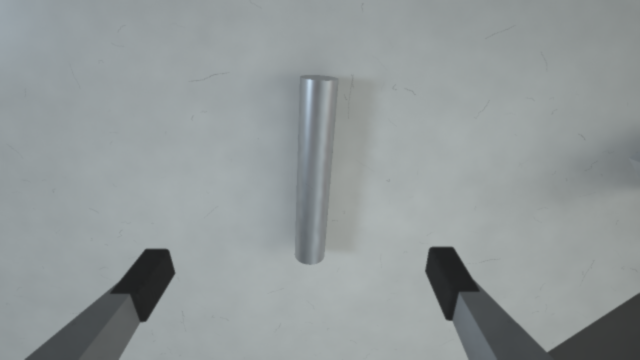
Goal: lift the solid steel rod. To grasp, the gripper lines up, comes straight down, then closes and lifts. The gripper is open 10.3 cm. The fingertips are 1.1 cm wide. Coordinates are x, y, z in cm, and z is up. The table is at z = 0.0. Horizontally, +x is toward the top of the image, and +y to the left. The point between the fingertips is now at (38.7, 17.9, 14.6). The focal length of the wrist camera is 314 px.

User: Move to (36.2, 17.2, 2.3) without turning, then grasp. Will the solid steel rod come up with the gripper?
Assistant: No.
